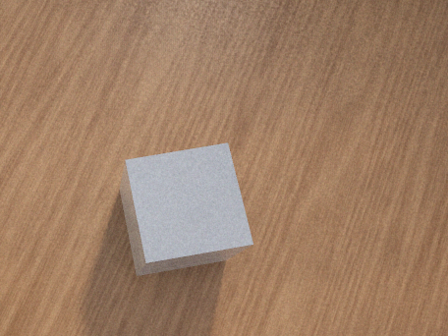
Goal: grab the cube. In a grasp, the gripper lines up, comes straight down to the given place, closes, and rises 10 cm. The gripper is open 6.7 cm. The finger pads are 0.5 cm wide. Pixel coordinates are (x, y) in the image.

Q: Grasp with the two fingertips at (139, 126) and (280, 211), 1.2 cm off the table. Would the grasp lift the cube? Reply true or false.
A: false
